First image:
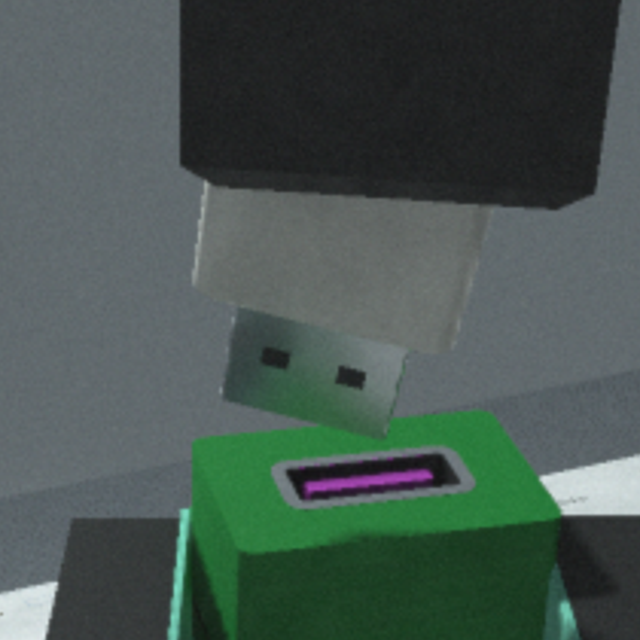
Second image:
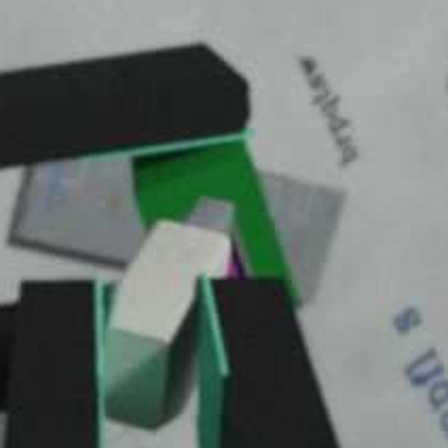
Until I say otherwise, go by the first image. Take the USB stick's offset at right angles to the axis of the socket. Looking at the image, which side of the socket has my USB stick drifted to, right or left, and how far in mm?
Left, 5 mm
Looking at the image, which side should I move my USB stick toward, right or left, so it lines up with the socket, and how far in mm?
Right, 5 mm
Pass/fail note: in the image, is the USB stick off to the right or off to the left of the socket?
Off to the left
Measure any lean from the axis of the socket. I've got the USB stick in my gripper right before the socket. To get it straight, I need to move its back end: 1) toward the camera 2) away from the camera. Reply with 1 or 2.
2
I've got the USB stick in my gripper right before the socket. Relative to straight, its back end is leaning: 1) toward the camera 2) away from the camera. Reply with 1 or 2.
1
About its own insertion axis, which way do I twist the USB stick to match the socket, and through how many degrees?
Counterclockwise, through 26 degrees.
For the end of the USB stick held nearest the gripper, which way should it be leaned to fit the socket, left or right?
left
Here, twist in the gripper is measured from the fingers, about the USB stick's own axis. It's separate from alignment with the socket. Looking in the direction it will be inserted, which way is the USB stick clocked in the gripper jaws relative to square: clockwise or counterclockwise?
Clockwise
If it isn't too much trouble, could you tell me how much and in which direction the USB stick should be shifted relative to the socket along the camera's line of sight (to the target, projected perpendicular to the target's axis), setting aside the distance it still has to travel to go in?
1 mm away from the camera
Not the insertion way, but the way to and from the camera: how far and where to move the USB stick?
1 mm farther from the camera
